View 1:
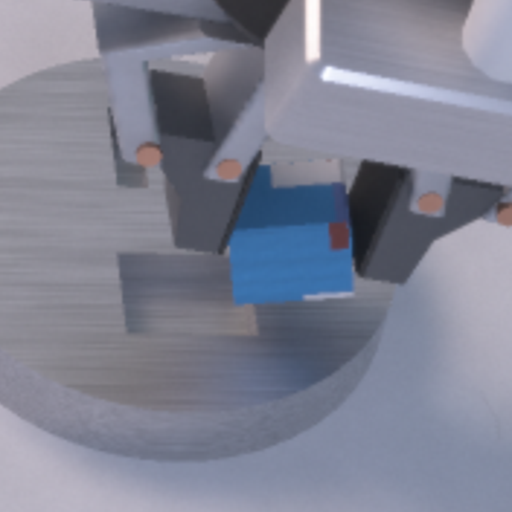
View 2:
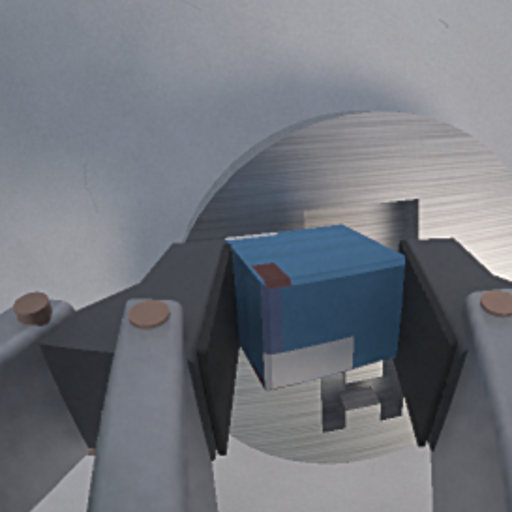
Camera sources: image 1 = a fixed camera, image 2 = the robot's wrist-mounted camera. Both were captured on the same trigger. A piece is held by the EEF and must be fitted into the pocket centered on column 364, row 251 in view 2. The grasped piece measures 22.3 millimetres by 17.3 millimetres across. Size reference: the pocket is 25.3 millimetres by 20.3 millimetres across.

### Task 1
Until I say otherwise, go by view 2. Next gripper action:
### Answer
Swing the piece's rear end 12° left, pivoting on its leading end. Twist it 3° counterclockwise, as seen from its rear end. Shift the piece 18 mm right. Then guide it straight in.
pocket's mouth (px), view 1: (186, 294)
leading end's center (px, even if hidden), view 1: (290, 268)
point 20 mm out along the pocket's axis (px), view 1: (202, 226)
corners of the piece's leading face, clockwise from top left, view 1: (233, 242), (342, 234), (349, 296), (238, 304)
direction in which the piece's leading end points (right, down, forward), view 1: [0.18, 0.67, 0.72]
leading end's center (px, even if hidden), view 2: (285, 274)
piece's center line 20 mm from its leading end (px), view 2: (335, 322)
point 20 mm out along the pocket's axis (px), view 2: (402, 288)
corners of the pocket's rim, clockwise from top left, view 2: (303, 211), (419, 198), (417, 285), (308, 302)
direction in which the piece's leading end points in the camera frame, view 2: [-0.37, -0.16, 0.91]
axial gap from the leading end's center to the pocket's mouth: 9 mm
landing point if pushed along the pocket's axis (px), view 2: (278, 257)
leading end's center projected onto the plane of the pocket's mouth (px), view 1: (282, 299)

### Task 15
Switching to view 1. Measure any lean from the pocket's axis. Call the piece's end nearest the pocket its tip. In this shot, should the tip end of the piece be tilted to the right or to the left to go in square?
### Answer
It should be tilted to the left.
